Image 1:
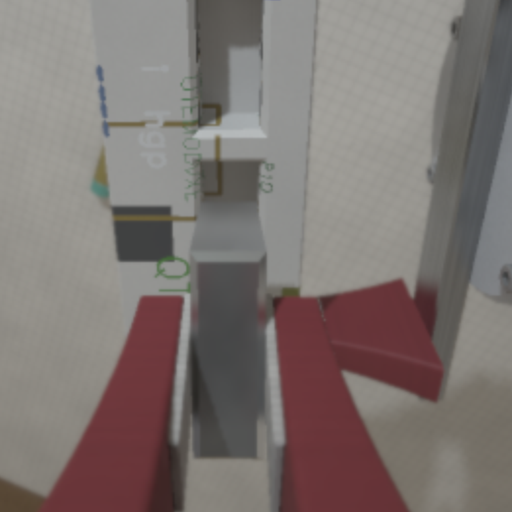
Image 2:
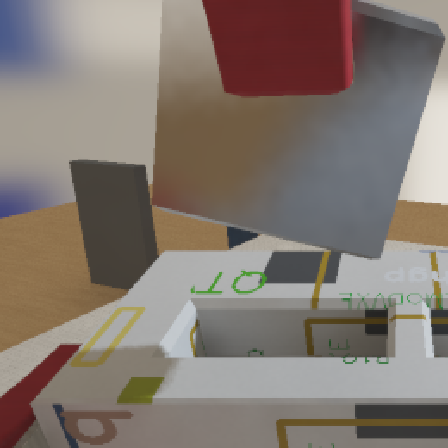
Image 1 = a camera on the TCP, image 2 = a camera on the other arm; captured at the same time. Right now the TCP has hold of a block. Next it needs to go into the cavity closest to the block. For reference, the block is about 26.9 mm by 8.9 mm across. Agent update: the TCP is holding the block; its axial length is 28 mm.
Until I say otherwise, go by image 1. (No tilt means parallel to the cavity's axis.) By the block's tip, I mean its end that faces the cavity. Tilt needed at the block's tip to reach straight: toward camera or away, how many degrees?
Toward, 15°
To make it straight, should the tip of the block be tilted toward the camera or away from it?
The tip should be tilted 15° toward the camera.
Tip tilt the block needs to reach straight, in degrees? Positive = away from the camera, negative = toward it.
-15°
